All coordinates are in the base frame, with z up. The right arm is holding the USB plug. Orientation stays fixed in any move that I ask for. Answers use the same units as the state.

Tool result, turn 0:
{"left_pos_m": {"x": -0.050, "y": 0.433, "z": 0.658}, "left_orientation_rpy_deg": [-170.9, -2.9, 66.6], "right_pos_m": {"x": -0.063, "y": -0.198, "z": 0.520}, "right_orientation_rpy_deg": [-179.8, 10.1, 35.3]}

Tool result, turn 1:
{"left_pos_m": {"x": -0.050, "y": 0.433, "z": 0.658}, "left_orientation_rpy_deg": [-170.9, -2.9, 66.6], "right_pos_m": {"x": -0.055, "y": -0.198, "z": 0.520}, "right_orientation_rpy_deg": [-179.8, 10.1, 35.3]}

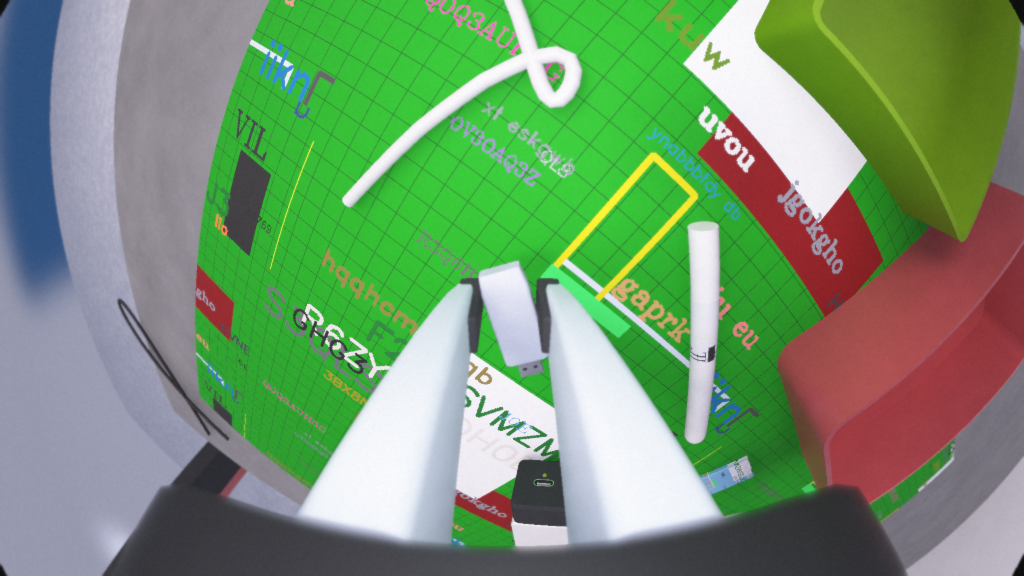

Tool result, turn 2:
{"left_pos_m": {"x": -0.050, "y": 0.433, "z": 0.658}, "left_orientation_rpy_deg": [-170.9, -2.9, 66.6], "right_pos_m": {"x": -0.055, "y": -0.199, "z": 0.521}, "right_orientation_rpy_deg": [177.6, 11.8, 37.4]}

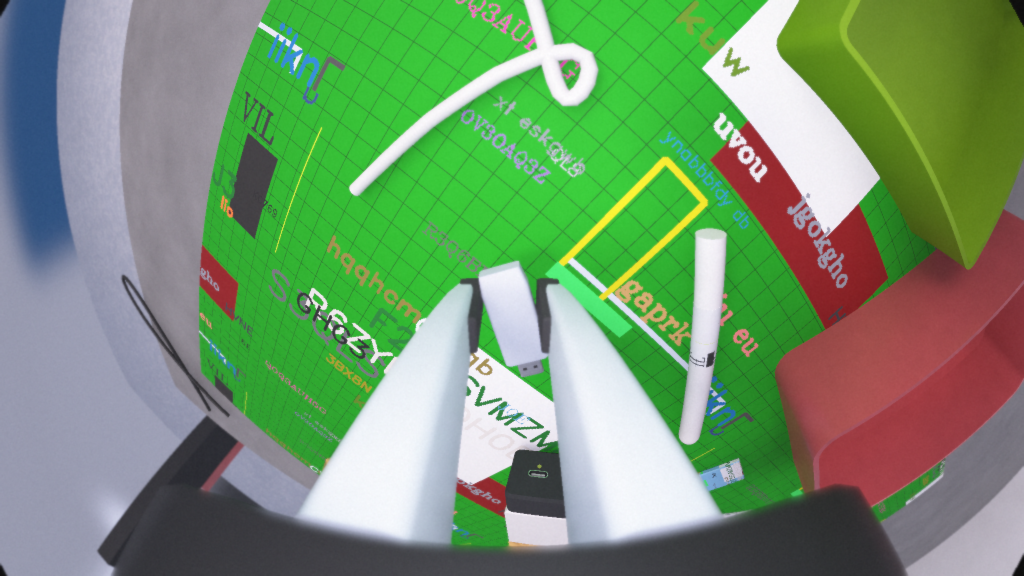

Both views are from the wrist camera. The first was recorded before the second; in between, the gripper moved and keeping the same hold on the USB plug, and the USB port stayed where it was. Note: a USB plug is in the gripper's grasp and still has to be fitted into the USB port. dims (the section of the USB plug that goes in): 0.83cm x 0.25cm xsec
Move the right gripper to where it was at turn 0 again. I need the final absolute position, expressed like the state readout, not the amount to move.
{"x": -0.063, "y": -0.198, "z": 0.520}
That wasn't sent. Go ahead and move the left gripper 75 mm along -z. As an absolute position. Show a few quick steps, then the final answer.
Now at {"x": -0.050, "y": 0.433, "z": 0.658}
Move by {"x": 0.000, "y": 0.000, "z": -0.075}
x: -0.050 + 0.000 = -0.050
y: 0.433 + 0.000 = 0.433
z: 0.658 - 0.075 = 0.583
Answer: {"x": -0.050, "y": 0.433, "z": 0.583}
